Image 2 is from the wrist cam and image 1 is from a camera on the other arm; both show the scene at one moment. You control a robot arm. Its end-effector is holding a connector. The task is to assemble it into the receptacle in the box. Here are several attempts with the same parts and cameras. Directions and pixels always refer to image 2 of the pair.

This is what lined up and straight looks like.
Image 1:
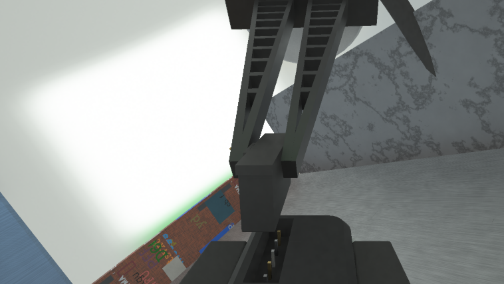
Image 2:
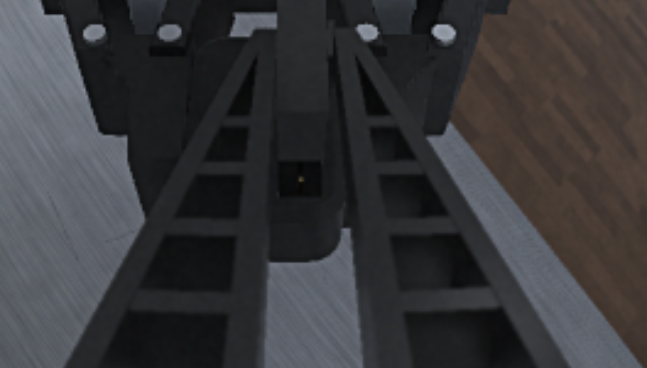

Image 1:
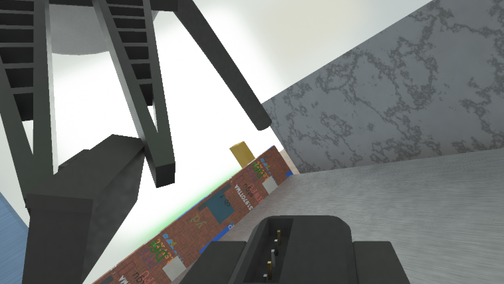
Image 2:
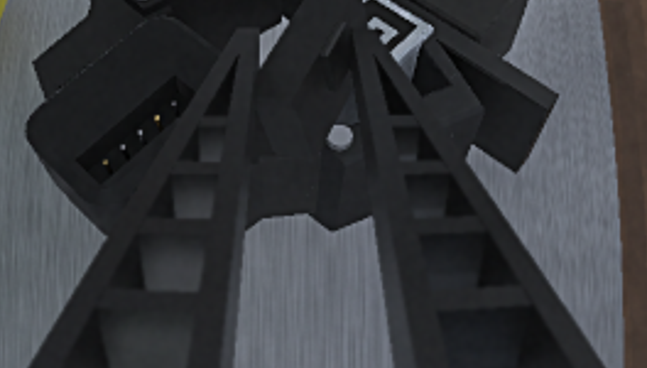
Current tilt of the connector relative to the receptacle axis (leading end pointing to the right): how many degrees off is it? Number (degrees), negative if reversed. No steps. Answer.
10
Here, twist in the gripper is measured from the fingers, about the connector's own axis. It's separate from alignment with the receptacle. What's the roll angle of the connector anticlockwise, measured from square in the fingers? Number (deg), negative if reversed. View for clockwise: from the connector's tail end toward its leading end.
-26
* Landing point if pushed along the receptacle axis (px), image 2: (325, 147)

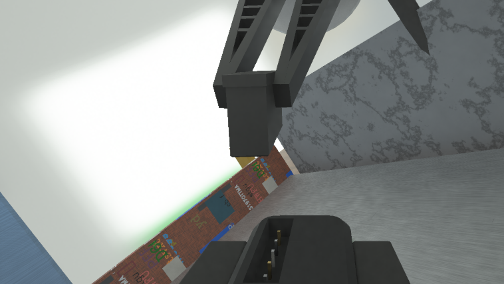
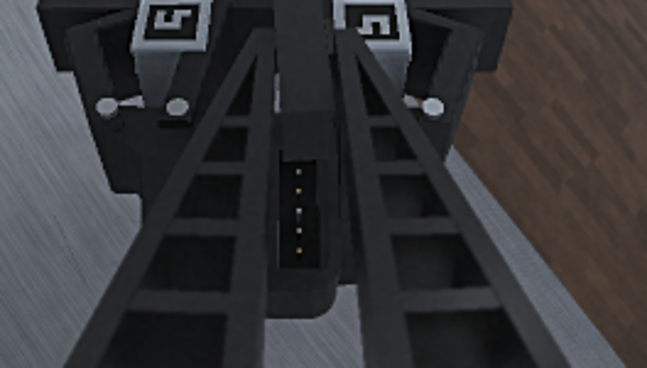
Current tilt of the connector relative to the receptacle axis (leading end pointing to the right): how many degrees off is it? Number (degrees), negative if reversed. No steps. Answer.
0
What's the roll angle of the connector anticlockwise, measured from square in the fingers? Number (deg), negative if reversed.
4
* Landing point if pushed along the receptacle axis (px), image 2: (299, 181)

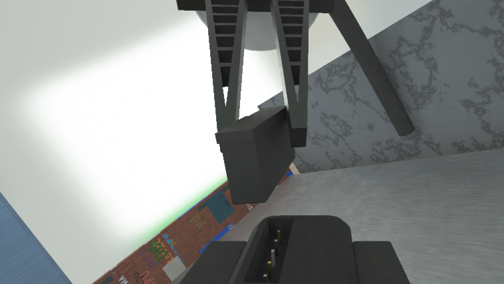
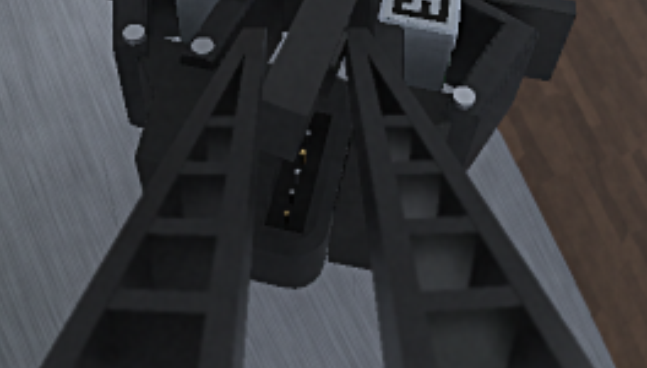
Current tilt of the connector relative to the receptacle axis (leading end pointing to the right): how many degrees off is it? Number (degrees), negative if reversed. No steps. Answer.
-7
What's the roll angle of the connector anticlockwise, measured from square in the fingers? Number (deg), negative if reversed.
-20
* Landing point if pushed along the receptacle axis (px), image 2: (297, 153)
